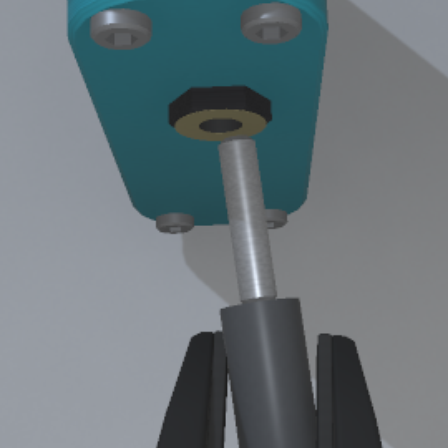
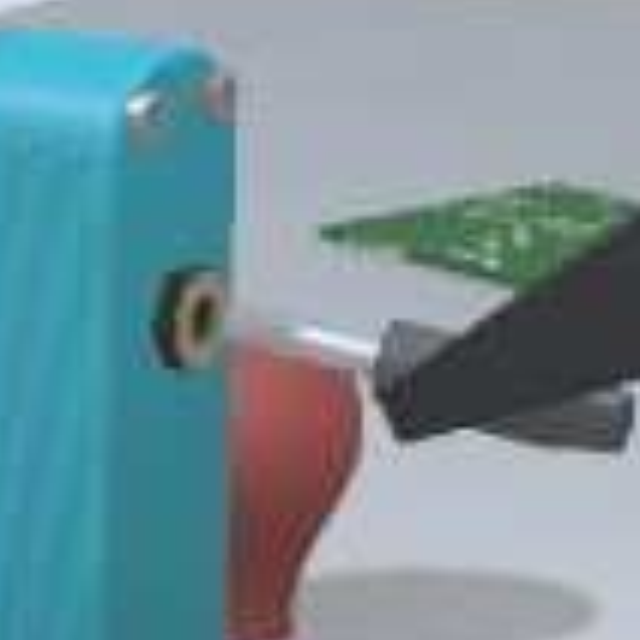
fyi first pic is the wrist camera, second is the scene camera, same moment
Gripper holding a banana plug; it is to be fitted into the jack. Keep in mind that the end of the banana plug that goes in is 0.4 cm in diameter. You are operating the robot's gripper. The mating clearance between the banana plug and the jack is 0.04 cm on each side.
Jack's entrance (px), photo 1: [220, 125]
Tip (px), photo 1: [235, 138]
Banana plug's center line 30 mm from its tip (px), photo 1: [275, 416]
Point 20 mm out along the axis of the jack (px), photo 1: [228, 308]
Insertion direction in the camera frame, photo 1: [-0.05, -0.98, 0.17]
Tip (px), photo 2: [223, 318]
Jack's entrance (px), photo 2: [202, 319]
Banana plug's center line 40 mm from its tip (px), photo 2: [600, 417]
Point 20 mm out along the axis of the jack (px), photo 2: [380, 348]
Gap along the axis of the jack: 1.5 mm
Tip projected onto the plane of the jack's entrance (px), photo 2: [210, 316]
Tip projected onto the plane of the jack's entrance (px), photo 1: [235, 124]
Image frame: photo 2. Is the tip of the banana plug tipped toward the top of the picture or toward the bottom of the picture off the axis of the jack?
Up
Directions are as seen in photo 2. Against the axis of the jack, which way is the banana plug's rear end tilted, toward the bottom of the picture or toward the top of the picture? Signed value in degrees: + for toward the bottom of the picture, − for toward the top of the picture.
5.0
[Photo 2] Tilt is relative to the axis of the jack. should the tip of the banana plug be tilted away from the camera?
yes
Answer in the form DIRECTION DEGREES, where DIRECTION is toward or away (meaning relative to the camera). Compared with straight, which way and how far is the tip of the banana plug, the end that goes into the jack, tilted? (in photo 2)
toward 7.1
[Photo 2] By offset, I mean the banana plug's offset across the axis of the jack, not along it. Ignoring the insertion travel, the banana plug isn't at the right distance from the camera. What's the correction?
Bring it closer to the camera.
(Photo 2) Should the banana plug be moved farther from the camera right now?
No
